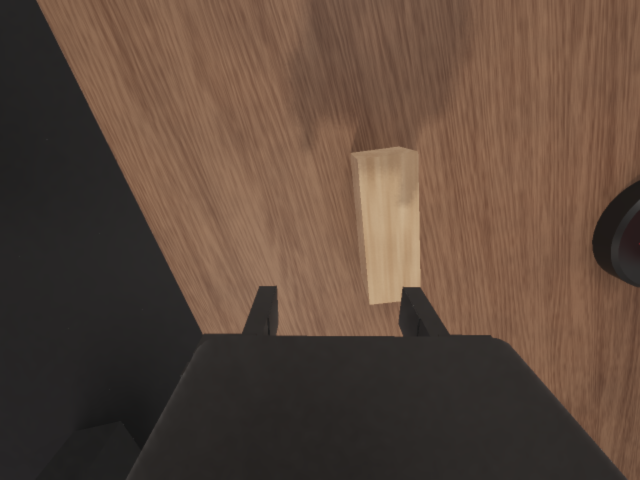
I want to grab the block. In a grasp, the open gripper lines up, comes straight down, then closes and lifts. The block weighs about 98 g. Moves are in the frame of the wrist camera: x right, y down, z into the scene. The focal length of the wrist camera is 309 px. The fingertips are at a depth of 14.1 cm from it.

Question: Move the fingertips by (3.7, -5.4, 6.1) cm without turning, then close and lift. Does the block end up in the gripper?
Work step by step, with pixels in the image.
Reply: Open fingertips: (346, 203) and (431, 203)
Their height above the table: 3.6 cm
Way in: clear.
The fingers overlap it by 1.0 cm from their tips.
Width at the pads: 3.7 cm
Once gripped, the pads press on it about 5° from head-on.
Weight: about 98 g
Center of mass: (384, 224), 1.8 cm horizontally from the middle of where it's gripped
The pads can hold that.
Answer: Yes.

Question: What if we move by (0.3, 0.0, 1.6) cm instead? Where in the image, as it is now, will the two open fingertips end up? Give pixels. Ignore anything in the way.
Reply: (287, 298) and (397, 299)

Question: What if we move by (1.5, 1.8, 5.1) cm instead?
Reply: (313, 315) and (403, 316)
